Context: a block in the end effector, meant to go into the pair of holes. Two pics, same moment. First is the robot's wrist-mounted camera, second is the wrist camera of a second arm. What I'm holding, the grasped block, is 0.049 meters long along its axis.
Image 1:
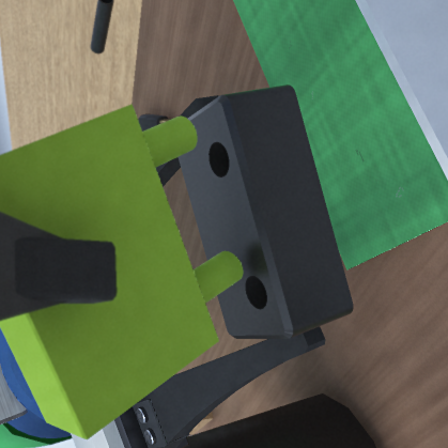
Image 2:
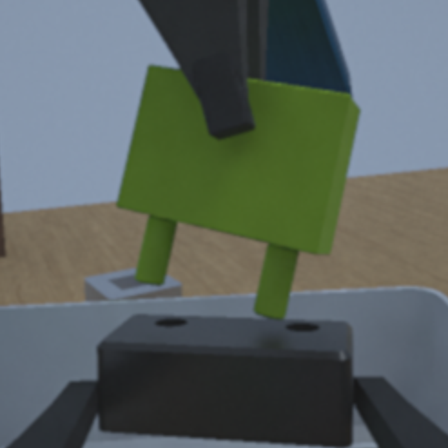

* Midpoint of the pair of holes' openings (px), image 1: (237, 226)
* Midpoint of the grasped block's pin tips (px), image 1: (209, 201)
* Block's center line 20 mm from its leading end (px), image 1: (138, 240)
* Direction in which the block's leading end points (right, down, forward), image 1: [0.71, -0.45, 0.54]
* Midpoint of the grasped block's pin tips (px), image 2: (206, 299)
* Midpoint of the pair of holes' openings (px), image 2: (235, 324)
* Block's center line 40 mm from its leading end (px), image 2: (245, 123)
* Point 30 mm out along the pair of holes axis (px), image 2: (233, 187)
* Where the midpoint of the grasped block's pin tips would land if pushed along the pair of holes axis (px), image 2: (207, 322)
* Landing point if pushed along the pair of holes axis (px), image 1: (230, 195)
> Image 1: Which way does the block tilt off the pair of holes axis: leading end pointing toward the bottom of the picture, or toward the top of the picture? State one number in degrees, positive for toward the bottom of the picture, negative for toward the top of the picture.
-12
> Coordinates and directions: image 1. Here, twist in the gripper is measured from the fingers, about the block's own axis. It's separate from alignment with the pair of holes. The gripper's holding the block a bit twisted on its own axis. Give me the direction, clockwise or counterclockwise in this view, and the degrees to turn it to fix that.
Counterclockwise, 8°
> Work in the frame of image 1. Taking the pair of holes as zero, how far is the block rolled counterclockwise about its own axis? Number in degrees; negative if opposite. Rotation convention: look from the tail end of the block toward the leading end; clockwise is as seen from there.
-10
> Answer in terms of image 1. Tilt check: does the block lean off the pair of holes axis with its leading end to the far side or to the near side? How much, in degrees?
Far side, 8°
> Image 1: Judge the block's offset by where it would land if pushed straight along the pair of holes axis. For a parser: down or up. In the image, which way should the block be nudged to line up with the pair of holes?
down
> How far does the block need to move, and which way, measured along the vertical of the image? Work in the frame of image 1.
6.6 mm toward the bottom
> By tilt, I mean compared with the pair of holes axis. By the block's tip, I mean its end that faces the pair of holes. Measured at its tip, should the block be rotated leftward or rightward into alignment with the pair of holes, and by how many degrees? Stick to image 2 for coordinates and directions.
Rightward, 13°
